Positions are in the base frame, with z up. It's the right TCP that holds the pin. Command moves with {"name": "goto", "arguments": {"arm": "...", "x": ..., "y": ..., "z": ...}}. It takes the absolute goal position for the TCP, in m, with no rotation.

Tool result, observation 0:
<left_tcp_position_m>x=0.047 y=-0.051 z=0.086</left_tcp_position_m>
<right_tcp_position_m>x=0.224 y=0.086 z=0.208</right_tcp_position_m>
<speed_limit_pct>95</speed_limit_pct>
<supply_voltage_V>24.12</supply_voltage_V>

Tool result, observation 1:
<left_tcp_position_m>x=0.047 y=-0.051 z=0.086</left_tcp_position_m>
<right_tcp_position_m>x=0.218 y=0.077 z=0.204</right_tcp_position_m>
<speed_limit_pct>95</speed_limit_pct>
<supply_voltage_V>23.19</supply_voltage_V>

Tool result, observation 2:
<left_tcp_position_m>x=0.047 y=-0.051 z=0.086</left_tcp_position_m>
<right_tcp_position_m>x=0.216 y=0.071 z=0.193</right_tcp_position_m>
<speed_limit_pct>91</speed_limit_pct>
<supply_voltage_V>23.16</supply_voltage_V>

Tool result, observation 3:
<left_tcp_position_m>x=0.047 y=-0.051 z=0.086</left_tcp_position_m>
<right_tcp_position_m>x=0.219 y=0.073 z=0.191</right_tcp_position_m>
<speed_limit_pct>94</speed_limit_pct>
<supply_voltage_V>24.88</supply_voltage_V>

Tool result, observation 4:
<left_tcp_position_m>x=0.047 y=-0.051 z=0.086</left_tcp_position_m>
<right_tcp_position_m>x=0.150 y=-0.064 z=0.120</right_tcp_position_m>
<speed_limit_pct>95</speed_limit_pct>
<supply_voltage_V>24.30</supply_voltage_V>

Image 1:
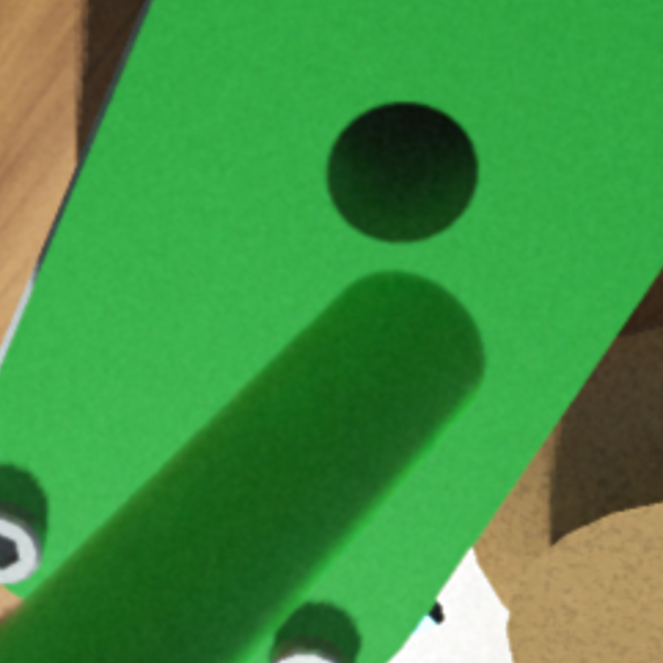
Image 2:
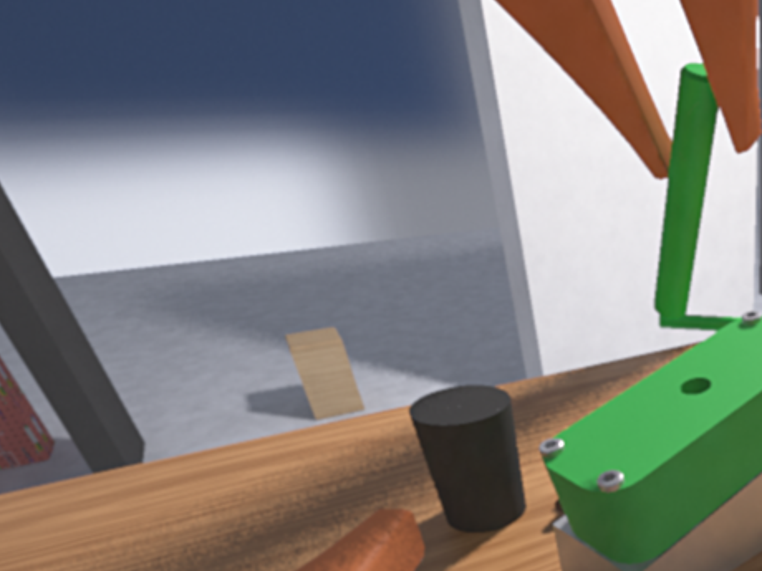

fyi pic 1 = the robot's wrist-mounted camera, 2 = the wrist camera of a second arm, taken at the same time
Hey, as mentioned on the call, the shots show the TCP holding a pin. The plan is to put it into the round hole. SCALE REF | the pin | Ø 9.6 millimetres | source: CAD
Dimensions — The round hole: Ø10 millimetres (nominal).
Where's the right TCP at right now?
x=0.150 y=-0.064 z=0.120
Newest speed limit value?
95%
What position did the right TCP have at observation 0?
x=0.224 y=0.086 z=0.208
